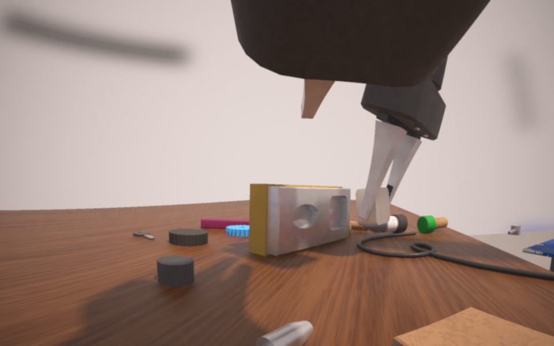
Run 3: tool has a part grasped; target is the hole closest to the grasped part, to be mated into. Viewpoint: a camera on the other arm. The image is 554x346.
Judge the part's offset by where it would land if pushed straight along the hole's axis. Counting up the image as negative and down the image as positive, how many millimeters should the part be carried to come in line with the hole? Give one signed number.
+8 mm
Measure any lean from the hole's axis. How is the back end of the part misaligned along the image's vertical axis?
Tilted up
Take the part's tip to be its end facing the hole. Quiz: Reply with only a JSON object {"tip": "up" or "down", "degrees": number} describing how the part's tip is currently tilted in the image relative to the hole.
{"tip": "down", "degrees": 5}
